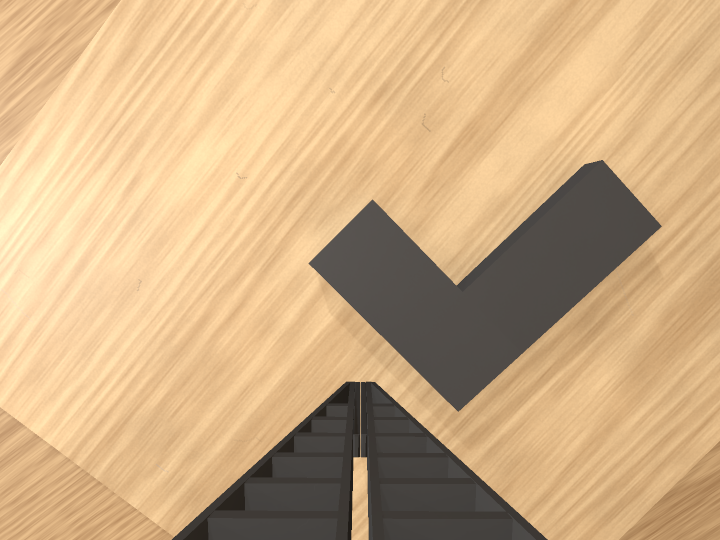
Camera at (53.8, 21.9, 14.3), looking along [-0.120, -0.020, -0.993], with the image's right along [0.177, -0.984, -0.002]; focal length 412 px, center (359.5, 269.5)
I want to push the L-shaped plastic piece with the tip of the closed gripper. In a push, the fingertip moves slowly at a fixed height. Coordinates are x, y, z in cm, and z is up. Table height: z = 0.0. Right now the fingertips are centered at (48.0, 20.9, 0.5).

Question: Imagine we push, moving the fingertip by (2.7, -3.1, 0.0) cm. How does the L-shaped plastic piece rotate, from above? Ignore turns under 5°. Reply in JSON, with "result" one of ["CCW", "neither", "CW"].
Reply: {"result": "CCW"}

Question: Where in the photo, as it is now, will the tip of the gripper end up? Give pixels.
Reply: (464, 333)

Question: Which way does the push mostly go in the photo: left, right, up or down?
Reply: right

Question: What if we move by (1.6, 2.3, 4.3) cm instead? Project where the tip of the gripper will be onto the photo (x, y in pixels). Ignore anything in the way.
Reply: (280, 384)
